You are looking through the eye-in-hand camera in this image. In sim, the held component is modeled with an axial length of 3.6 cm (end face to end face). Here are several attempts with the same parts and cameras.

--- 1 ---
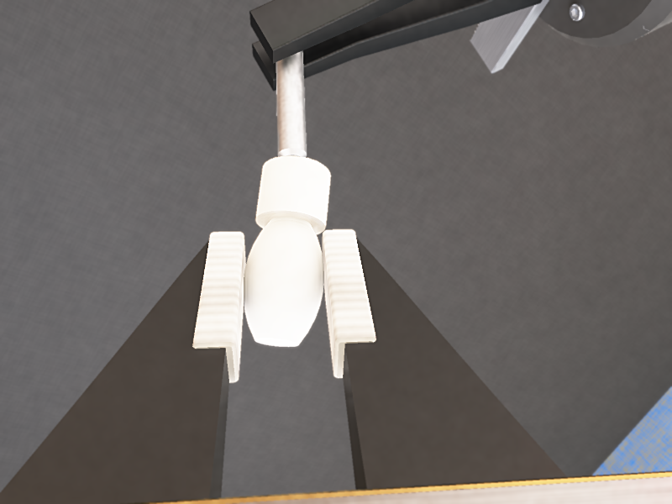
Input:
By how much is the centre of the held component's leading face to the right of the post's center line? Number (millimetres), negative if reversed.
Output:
0.9
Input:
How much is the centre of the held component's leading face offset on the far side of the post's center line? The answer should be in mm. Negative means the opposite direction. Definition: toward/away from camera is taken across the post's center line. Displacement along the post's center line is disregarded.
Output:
-11.1
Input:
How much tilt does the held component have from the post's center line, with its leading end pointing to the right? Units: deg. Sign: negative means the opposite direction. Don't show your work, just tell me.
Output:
8
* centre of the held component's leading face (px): (296, 171)
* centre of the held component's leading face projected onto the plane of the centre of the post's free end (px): (295, 135)
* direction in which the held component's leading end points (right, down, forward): [0.08, -0.94, 0.32]

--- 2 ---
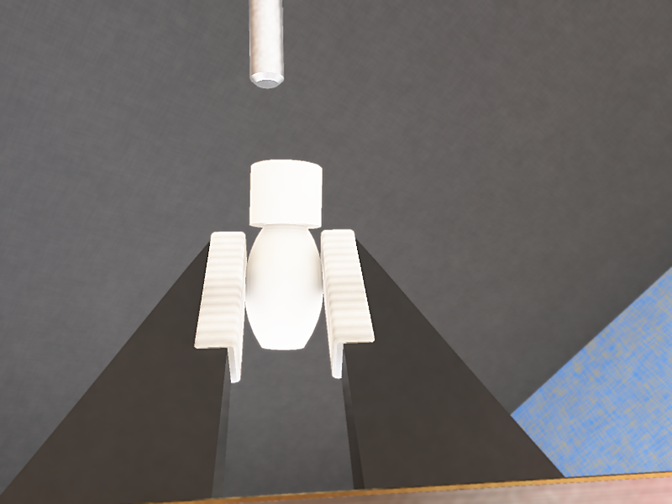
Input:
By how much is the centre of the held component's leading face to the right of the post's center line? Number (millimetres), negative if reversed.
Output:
3.5
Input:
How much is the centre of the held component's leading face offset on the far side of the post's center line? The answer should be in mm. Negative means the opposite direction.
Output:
2.3
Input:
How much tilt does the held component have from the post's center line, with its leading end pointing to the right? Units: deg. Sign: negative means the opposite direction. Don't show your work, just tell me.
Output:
2
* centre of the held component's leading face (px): (286, 166)
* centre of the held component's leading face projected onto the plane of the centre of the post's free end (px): (284, 88)
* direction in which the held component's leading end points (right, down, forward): [0.02, -1.00, 0.05]

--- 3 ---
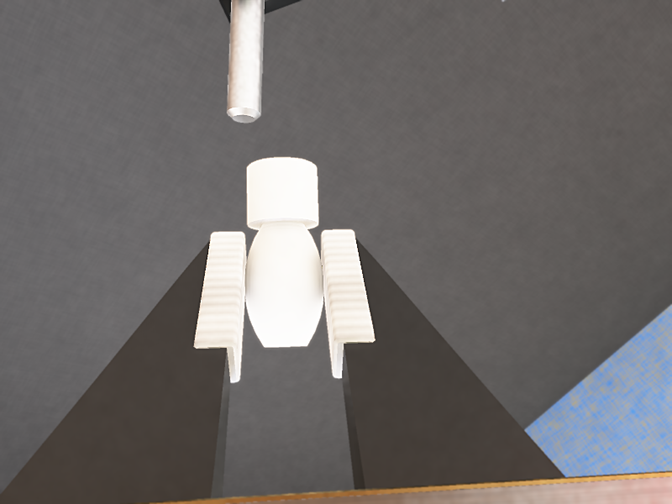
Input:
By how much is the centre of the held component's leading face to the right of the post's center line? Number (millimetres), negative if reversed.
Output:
7.9
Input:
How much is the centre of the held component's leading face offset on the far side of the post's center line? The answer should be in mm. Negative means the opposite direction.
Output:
3.0
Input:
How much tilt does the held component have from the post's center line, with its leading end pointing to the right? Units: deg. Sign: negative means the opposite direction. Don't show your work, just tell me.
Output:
-3
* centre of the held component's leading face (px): (281, 167)
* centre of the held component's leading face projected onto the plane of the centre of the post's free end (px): (283, 126)
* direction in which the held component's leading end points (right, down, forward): [-0.04, -0.99, 0.15]
